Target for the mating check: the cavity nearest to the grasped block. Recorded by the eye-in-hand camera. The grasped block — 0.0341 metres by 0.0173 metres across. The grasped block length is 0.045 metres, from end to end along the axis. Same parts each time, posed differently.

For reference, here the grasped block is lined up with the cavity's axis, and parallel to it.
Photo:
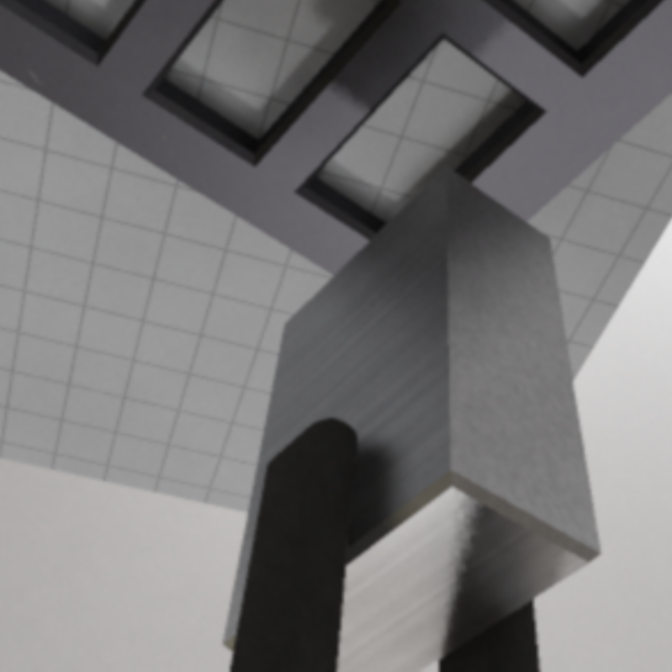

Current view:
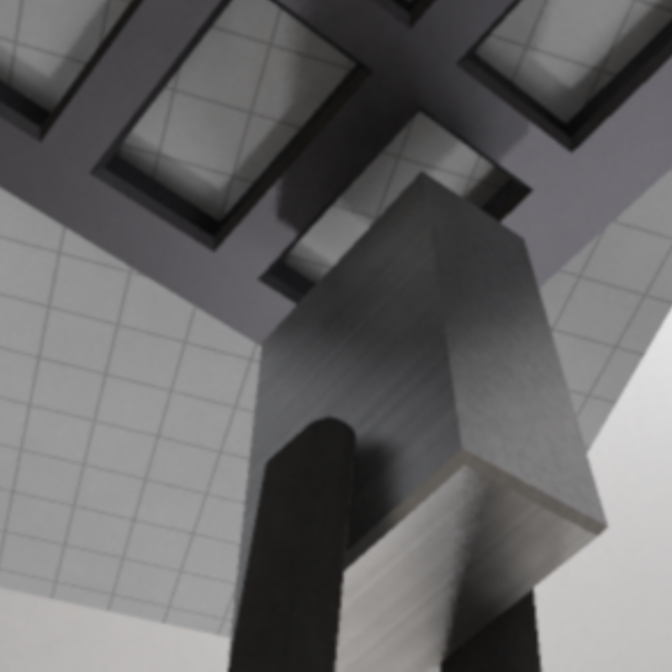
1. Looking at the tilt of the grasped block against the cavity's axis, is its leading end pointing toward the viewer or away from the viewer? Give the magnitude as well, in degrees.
1 degree toward

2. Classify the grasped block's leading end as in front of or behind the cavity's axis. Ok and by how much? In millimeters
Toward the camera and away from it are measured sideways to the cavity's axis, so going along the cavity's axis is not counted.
0.3 mm in front

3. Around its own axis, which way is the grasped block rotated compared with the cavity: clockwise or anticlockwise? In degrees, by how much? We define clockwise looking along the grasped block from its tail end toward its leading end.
0 degrees
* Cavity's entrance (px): (391, 236)

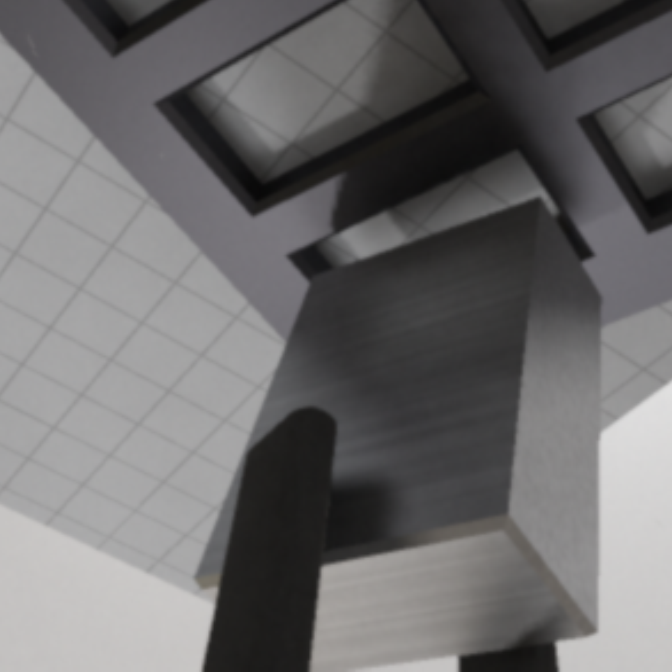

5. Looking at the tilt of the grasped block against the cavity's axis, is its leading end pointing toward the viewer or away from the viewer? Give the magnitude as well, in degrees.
1 degree toward

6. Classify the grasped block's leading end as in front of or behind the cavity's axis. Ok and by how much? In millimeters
1.8 mm in front

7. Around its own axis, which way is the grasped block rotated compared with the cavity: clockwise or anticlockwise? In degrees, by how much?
2 degrees clockwise
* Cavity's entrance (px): (438, 255)
